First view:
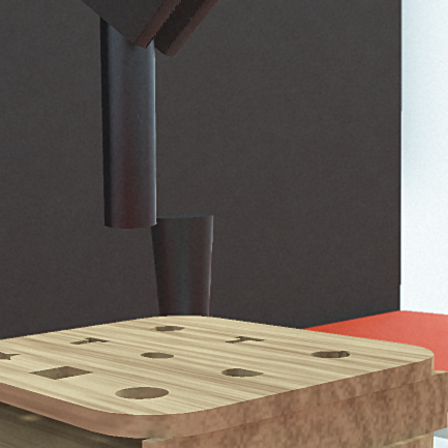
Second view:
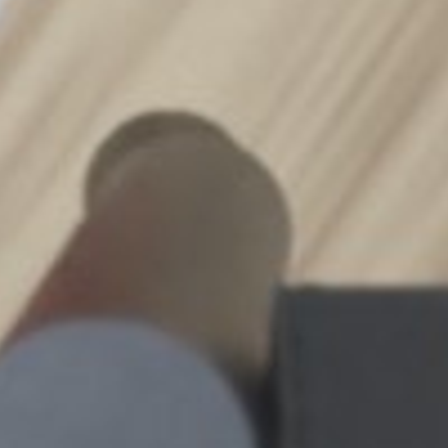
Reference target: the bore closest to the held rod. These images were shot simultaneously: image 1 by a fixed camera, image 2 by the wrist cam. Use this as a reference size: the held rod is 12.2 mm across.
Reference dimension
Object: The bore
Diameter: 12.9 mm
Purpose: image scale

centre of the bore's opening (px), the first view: (141, 392)
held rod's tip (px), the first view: (130, 223)
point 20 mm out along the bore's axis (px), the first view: (139, 310)
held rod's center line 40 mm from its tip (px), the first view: (127, 47)
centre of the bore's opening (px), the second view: (168, 195)
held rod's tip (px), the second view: (191, 234)
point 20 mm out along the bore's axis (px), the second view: (179, 222)
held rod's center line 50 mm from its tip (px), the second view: (119, 421)
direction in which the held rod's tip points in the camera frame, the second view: [0.11, -0.23, 0.97]
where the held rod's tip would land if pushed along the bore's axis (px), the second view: (165, 176)
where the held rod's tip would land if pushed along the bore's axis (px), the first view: (136, 392)
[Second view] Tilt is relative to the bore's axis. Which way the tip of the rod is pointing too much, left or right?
It points too much to the right.
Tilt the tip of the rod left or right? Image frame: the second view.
Left
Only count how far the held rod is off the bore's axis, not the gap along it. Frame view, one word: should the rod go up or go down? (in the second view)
down
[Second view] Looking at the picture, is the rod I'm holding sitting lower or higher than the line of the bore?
higher
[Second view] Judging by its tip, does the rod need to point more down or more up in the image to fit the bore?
down
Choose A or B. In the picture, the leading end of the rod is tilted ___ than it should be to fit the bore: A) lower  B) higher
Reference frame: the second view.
B
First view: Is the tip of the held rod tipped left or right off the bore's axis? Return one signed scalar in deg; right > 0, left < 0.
-1
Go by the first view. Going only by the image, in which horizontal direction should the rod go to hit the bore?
Rightward
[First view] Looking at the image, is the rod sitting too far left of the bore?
Yes
